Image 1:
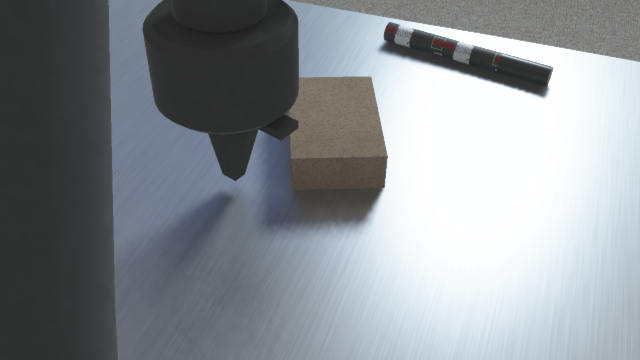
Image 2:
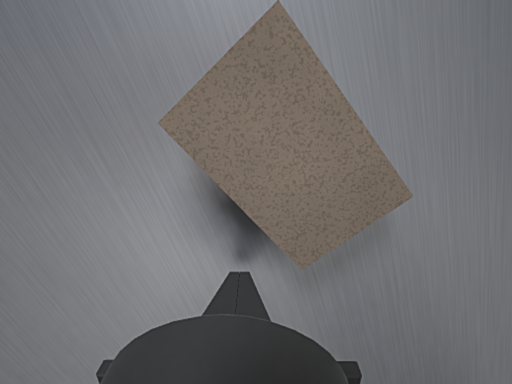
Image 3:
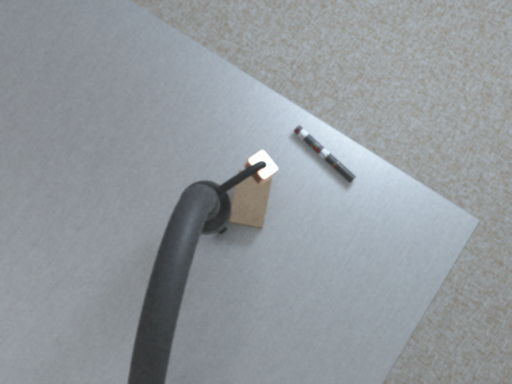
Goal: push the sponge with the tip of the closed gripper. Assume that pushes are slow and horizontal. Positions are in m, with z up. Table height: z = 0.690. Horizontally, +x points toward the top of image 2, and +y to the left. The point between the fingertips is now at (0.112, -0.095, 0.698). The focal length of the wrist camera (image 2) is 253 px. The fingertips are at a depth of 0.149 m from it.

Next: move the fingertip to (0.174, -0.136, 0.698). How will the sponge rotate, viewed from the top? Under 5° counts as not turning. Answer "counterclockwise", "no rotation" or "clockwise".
counterclockwise

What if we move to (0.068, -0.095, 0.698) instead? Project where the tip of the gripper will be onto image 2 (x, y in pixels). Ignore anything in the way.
(241, 329)
